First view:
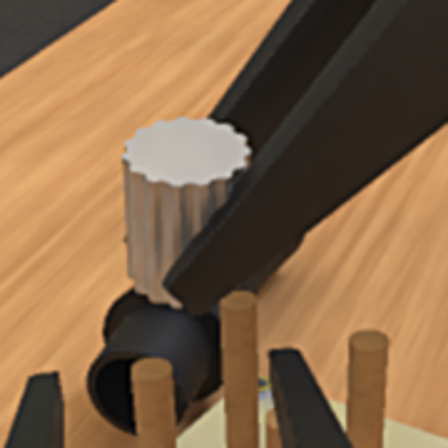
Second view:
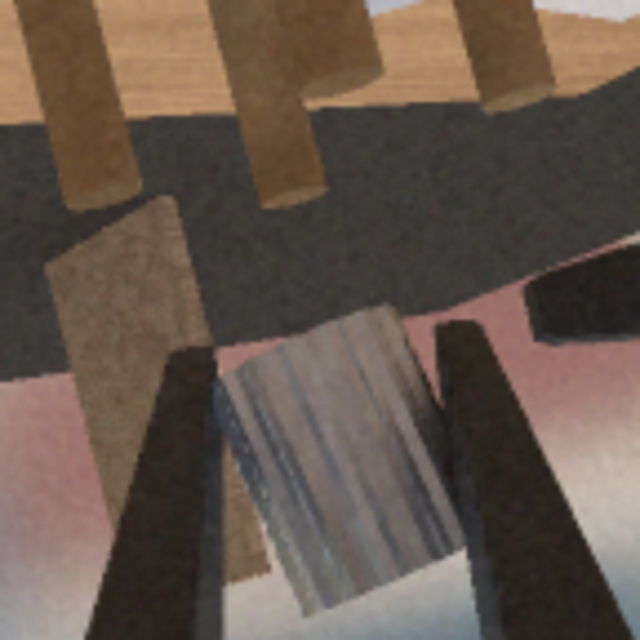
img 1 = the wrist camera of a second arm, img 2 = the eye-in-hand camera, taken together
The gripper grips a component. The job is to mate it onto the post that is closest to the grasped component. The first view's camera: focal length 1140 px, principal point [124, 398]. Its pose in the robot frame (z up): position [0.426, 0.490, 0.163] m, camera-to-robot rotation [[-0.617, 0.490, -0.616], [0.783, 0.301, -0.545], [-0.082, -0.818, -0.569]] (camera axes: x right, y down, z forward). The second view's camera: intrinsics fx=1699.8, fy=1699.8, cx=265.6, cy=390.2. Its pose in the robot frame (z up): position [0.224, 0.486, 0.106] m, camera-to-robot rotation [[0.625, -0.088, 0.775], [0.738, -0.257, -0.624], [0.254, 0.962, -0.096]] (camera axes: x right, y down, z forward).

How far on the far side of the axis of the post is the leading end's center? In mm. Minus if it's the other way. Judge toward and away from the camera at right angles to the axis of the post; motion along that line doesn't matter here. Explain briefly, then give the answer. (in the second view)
The second view: leading end at [298, 349], post at [294, 197]
The first view: leading end at [185, 270], post at [151, 368]
Let g be the gap along the axis, d the offset away from the second view's camera, and s the offset to the right in the second view
s ≈ -2.6 mm
In the second view it looks 10.7 mm out along the axis: 0.98 g + 0.2 d = 10.7
In the first view it looks 5.5 mm across the axis (right is positive): -0.97 d + 0.23 s = 5.5
Solving: g = 12.2 mm, d = -6.3 mm
=> -6.3
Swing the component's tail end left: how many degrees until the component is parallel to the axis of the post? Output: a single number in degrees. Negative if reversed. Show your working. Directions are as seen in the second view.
Leading end at [298, 349]
10 mm back along its center line: [355, 474]
If it were straight, that would be at [334, 482]
The difference has a component of 22.5 px right
At about 13.86 px/mm, that's 22.5 / 13.86 = 1.6 mm
Its tail end leans asin(1.6 / 10) = 9° that way, so its leading end points left
=> 9
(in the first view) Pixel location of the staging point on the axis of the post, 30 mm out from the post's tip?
[134, 157]
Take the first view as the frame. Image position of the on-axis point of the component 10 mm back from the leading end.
[186, 205]
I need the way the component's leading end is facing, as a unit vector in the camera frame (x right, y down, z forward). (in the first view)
[0.04, 0.72, 0.69]
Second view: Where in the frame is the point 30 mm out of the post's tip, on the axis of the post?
[396, 576]
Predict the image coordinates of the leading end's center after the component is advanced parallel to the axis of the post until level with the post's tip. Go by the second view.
[256, 190]
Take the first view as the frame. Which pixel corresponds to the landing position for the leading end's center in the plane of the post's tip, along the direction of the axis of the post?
[190, 349]
